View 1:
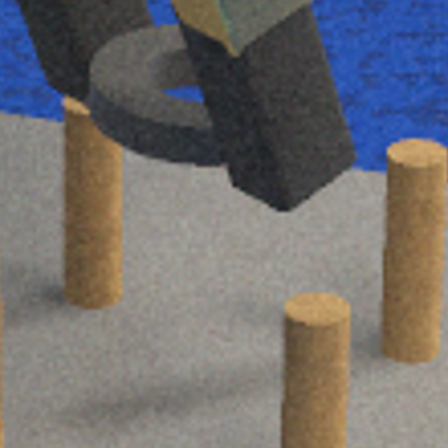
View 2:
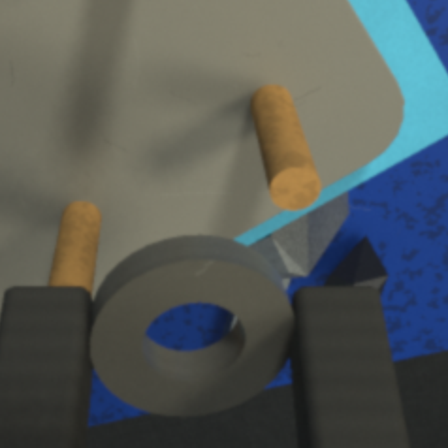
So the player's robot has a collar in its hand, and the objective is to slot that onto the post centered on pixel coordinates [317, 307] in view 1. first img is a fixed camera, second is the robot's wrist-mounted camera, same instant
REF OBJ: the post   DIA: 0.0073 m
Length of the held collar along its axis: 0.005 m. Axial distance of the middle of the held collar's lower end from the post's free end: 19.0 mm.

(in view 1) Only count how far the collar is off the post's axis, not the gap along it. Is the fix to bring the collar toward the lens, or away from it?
Toward the lens, 8.9 mm.

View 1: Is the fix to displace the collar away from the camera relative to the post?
No

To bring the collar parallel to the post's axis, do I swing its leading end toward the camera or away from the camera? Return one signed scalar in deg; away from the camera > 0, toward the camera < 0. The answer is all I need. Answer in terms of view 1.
-3

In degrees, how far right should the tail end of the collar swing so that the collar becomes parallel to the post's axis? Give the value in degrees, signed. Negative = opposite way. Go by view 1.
-3

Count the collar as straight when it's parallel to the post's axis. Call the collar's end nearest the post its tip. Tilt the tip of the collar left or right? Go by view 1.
Right
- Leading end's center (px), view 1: (196, 113)
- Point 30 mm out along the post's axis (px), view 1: (324, 59)
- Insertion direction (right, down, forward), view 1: [-0.04, 0.88, 0.48]
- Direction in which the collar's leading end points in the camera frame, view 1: [-0.09, 0.85, 0.52]
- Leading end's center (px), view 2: (189, 313)
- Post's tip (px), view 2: (295, 189)
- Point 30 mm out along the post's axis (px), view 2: (340, 346)
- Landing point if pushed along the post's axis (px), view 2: (185, 221)
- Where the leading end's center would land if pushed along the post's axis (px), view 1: (195, 267)

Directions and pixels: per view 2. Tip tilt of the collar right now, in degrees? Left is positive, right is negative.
+4°

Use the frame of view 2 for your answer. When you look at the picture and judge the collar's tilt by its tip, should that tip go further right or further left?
The tip should go further right.
